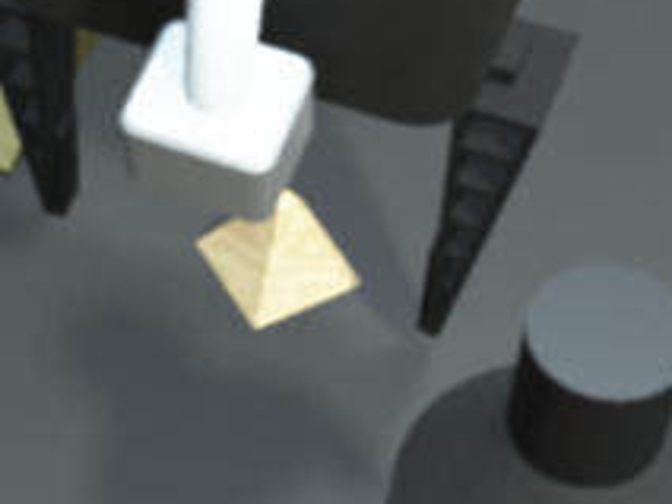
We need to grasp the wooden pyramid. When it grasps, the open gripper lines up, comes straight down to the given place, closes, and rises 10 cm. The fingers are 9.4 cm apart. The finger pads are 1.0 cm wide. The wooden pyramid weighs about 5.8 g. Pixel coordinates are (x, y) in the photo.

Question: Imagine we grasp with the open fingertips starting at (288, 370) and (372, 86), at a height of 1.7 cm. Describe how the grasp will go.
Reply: It slips out of the fingers as they lift.
